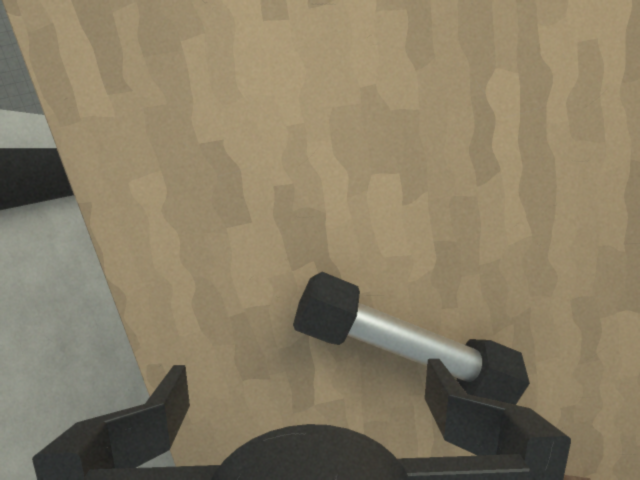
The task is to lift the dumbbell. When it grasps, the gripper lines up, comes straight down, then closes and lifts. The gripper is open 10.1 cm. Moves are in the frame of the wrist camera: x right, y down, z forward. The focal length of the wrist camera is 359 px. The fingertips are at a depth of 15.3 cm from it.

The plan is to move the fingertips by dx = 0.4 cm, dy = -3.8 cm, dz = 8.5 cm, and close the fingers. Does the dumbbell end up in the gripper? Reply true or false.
false
